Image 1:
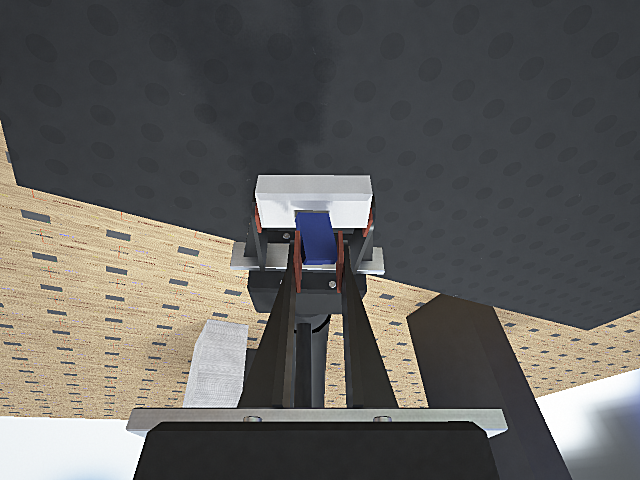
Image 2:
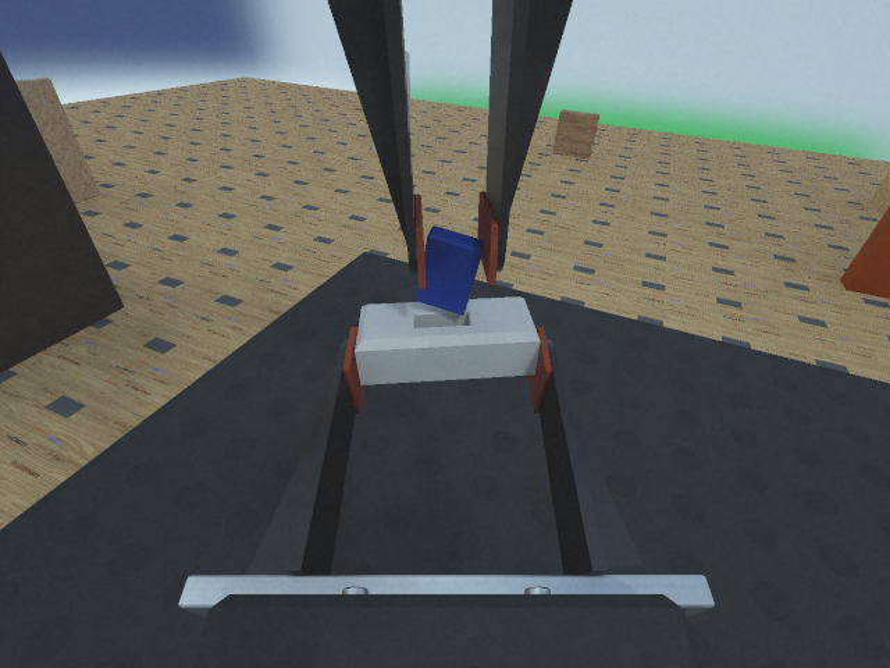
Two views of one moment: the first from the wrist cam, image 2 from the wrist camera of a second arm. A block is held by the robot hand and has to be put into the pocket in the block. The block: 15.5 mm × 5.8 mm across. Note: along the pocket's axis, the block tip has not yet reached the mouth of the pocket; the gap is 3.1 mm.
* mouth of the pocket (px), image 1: [311, 216]
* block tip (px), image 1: [311, 215]
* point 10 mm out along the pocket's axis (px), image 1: [311, 231]
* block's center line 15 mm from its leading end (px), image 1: [317, 242]
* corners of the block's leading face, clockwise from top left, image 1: [298, 212], [326, 213], [323, 218], [296, 217]
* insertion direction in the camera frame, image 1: [0.00, -0.76, 0.65]
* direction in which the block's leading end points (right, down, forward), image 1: [-0.18, -0.85, 0.49]
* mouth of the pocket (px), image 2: [442, 318]
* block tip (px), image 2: [441, 303]
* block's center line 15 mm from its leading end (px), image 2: [450, 266]
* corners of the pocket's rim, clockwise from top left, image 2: [414, 313], [467, 311], [470, 324], [415, 327]
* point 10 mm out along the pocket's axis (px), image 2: [441, 291]
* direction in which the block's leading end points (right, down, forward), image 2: [-0.18, 0.67, 0.72]
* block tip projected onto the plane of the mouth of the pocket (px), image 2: [441, 312]
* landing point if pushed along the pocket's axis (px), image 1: [311, 210]
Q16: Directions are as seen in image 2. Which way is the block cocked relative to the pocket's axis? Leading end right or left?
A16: left
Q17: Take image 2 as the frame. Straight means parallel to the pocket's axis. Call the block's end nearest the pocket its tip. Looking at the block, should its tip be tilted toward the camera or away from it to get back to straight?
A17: toward
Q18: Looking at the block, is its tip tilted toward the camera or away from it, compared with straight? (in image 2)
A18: away
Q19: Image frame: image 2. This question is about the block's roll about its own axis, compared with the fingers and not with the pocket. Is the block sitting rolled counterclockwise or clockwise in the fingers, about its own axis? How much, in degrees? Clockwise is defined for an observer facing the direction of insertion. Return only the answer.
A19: 18 degrees clockwise
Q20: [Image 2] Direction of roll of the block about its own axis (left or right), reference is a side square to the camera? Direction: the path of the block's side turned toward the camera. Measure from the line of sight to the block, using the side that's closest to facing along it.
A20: left
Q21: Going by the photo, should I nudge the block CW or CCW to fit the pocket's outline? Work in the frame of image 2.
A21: Nudge it 17° CCW.
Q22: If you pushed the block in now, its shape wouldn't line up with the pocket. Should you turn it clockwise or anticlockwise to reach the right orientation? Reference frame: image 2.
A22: Turn it anticlockwise.
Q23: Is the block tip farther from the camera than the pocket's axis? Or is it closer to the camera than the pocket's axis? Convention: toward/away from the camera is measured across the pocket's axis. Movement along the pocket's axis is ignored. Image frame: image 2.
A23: farther
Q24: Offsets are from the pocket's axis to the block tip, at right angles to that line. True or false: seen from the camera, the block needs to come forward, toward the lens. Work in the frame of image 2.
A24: True
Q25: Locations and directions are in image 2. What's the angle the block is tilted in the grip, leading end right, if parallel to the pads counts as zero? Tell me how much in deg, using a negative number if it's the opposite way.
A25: -11
